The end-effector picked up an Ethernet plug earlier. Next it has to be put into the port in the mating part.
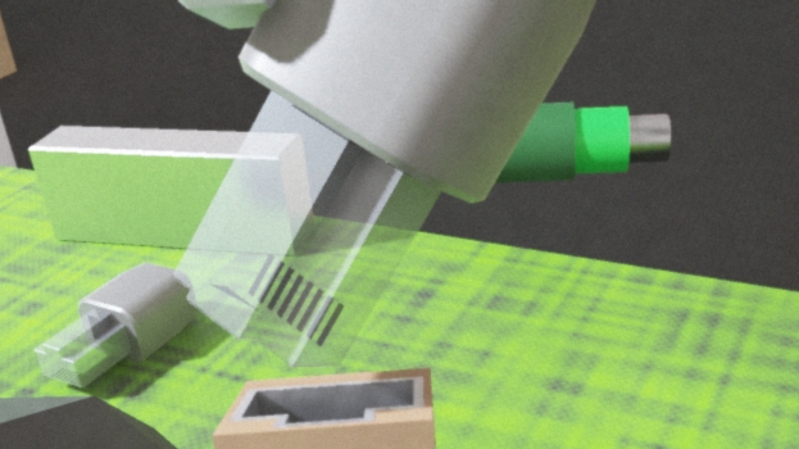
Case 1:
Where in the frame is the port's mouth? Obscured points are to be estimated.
(331, 398)
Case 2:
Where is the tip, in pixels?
(256, 323)
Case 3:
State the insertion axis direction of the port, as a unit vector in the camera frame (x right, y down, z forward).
[0.07, 0.98, 0.20]
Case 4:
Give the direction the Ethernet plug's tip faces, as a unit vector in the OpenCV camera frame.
[-0.50, 0.85, 0.18]
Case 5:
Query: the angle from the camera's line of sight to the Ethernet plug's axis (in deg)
75°
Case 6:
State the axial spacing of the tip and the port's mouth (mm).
5.9 mm
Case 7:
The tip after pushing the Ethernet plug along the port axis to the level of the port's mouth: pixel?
(264, 403)
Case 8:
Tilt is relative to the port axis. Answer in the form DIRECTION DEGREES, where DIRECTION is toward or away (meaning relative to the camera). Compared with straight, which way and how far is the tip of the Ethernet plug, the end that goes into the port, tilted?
away 6
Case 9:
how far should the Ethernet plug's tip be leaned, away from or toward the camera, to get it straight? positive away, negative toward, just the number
-6°
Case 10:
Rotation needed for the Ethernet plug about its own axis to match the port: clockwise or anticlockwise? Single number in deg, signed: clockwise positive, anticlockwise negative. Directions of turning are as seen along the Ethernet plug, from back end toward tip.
-27
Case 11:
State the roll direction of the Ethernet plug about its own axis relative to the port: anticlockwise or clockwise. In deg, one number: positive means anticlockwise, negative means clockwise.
-27
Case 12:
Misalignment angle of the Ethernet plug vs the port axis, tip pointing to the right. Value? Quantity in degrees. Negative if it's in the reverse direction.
-34
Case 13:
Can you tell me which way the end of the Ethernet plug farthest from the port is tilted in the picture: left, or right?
Right
